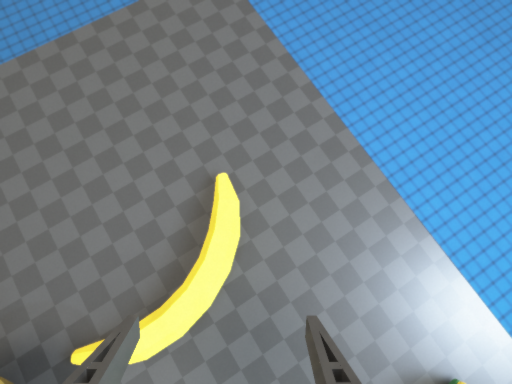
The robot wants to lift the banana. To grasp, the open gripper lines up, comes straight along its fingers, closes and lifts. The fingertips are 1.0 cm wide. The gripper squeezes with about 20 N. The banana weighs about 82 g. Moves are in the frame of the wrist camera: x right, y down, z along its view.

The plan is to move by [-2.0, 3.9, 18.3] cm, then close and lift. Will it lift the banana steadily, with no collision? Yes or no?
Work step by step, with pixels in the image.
Open fingertips: [188, 286] and [256, 286]
Their height above the table: -3.6 cm
Way in: a finger hits the banana at [166, 335].
Answer: No
